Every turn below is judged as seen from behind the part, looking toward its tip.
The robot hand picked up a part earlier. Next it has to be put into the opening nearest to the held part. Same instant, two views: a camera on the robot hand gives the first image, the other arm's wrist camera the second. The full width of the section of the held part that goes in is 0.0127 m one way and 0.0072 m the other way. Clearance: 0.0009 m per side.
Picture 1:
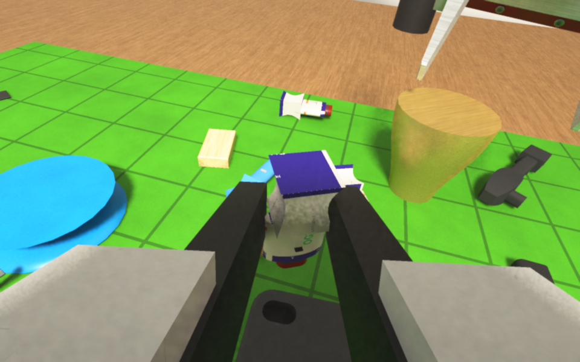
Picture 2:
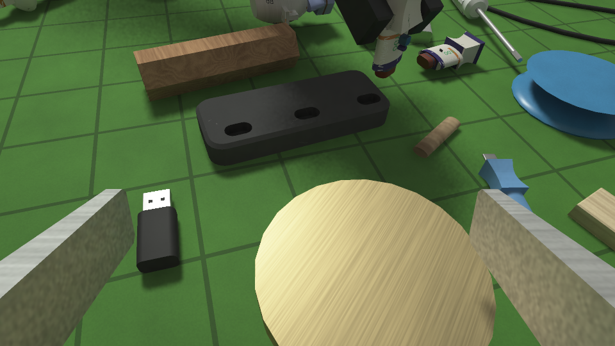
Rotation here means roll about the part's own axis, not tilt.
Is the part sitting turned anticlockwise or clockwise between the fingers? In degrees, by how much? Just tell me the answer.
17° anticlockwise

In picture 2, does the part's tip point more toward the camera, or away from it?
away
